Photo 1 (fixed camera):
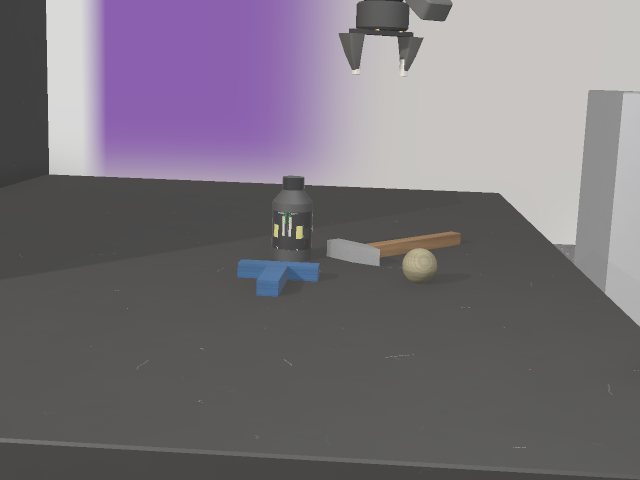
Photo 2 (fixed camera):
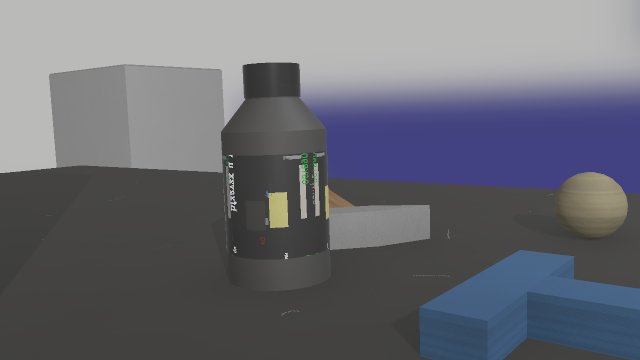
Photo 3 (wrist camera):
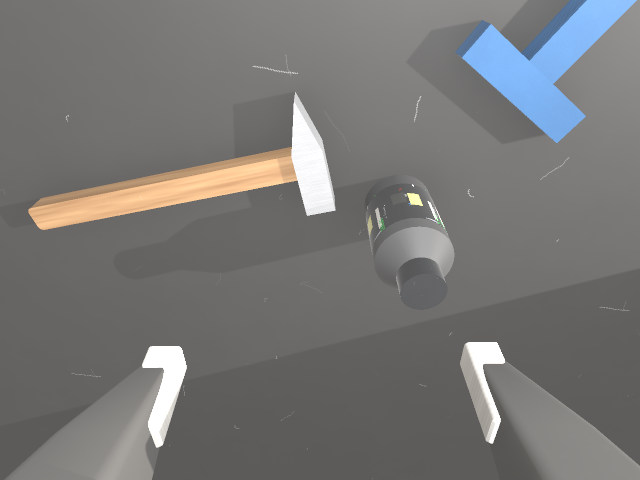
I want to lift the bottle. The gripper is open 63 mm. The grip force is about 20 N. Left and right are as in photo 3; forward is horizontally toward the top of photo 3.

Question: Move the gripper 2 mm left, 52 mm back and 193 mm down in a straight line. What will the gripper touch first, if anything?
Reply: Nothing
